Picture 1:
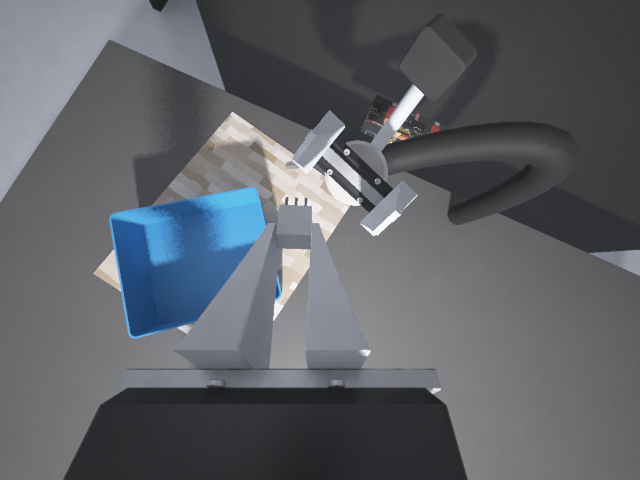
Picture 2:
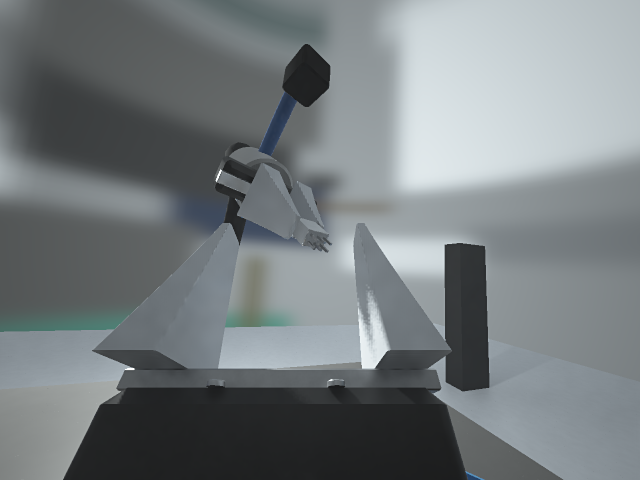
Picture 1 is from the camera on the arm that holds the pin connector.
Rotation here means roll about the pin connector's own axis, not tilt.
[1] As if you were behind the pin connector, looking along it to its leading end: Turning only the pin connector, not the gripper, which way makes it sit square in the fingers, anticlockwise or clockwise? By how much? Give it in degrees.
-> anticlockwise, 4.9 deg
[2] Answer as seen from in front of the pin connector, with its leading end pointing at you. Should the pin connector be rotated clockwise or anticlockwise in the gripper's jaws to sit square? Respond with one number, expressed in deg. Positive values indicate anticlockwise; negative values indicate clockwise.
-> -4.9
